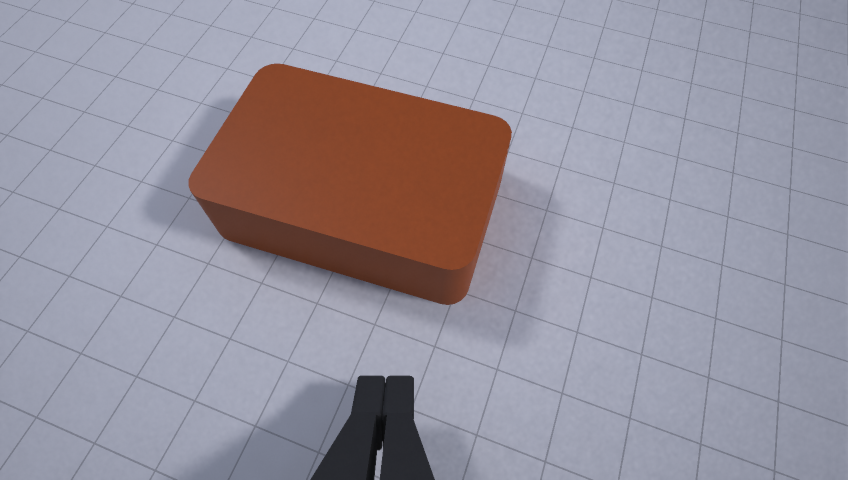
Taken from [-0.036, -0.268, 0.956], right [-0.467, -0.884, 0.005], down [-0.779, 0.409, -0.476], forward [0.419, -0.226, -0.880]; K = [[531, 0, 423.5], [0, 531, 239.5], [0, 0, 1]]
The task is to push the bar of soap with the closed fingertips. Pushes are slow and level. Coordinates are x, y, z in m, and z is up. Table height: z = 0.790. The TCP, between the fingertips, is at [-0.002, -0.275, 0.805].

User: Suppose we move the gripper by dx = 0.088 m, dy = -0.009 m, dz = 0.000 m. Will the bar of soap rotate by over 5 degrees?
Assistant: Yes.

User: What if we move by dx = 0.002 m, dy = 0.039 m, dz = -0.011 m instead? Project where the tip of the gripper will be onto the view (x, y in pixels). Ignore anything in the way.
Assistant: [260, 459]
